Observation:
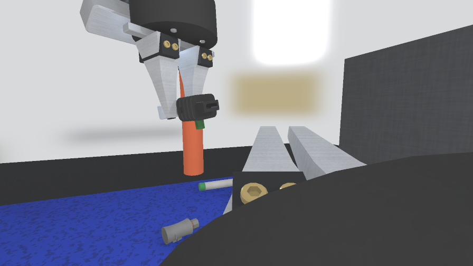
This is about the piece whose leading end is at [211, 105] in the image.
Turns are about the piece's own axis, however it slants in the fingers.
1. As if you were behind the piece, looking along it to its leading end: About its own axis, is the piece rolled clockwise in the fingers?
yes
